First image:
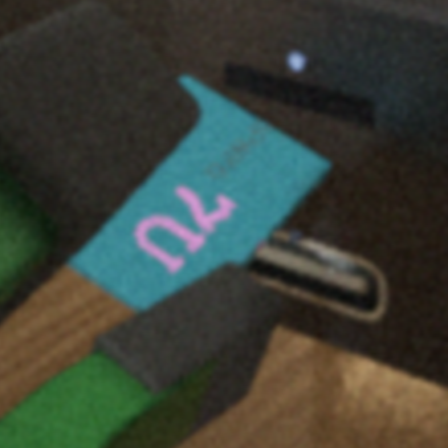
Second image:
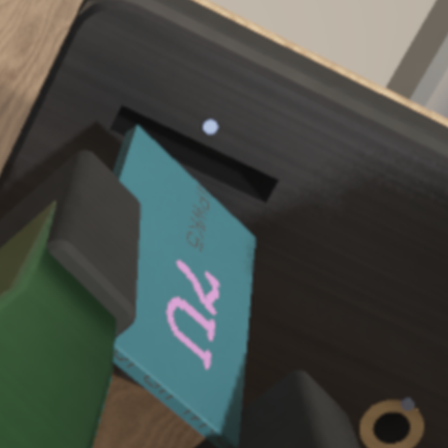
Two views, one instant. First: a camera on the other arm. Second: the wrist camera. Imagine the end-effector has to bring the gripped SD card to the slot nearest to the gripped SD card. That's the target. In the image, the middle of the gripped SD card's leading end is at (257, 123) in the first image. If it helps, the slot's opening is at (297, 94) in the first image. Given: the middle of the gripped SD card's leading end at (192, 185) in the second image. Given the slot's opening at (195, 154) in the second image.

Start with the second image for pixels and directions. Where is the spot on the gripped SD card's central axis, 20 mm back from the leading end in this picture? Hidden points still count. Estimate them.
(170, 296)

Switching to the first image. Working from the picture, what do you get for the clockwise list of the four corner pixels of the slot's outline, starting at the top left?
(224, 60), (375, 101), (374, 129), (224, 87)

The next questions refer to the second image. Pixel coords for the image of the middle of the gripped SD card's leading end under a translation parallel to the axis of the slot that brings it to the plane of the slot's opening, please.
(189, 163)

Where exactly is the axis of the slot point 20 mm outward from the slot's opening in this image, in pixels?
(203, 208)

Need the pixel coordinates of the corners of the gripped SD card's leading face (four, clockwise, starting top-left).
(126, 131), (137, 124), (255, 236), (243, 242)

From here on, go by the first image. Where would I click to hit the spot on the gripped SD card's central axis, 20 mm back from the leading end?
(162, 218)

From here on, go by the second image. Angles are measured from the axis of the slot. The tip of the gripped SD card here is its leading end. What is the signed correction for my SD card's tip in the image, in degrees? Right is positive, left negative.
-12°

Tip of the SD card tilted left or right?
Right

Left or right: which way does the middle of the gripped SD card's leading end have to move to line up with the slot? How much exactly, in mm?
1.0 mm right

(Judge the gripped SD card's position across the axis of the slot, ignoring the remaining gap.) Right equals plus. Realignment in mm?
1.0 mm

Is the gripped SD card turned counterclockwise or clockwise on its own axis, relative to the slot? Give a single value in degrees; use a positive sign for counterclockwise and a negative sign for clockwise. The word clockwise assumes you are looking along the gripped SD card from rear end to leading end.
-21

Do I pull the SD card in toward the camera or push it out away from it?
Pull it in toward the camera, 1.3 mm.

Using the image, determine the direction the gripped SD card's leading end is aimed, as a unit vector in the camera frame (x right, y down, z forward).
[0.18, -0.51, 0.84]

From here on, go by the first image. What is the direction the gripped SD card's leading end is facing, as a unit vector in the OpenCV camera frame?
[0.50, -0.60, 0.62]

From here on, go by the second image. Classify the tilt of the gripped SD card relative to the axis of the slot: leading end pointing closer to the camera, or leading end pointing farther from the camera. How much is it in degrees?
17 degrees closer

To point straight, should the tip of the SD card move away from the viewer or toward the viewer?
away

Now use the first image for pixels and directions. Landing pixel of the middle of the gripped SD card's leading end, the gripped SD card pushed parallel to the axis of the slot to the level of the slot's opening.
(297, 104)

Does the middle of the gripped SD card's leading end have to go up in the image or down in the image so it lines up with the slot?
up

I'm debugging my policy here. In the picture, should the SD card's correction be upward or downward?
Upward
